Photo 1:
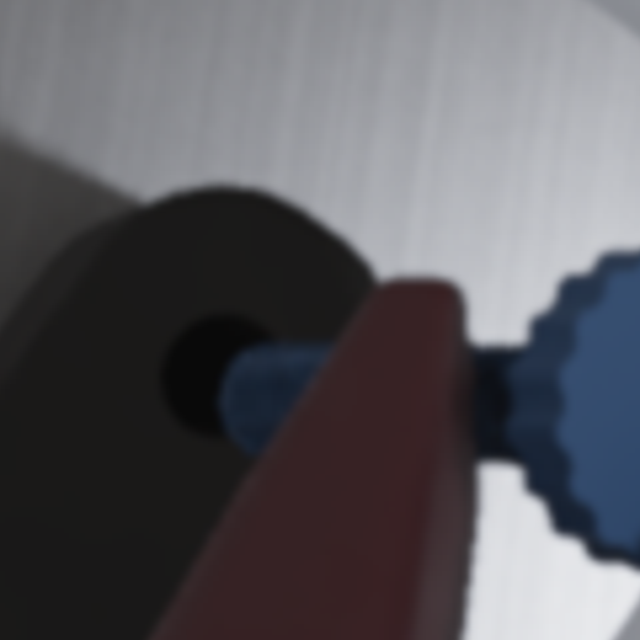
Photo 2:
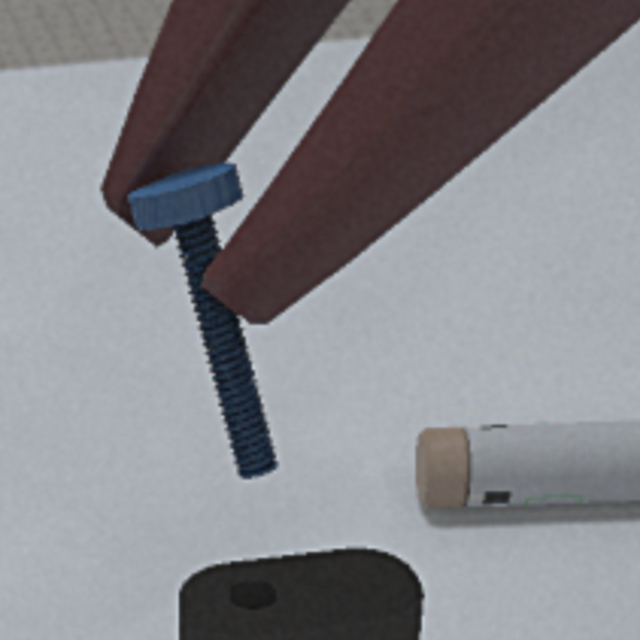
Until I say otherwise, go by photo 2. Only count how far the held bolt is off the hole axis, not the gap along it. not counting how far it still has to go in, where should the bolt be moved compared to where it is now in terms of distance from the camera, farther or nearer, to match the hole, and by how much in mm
nearer, 1 mm
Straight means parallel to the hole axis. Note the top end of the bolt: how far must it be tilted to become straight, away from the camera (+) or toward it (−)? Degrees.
-14.0°
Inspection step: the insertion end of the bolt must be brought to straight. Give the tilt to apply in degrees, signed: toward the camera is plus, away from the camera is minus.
-14.0°
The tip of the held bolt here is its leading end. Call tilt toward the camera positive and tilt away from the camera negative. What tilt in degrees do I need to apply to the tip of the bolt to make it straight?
-14.0°
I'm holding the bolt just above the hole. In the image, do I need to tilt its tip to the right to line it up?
No
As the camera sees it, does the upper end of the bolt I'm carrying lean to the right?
No
